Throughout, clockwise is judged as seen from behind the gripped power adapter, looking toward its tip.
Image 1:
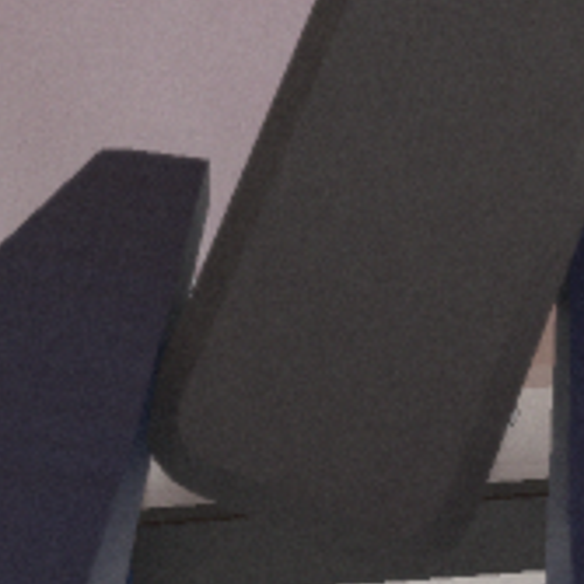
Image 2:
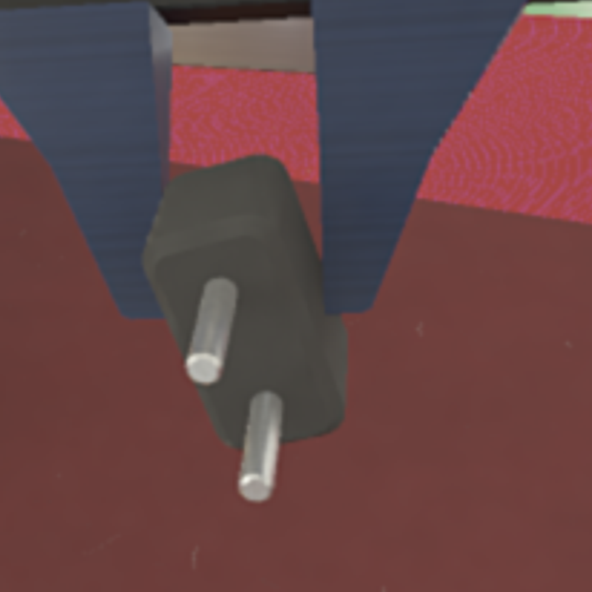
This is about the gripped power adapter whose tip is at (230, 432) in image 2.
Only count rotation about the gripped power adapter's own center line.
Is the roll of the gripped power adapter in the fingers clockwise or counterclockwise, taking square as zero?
Clockwise
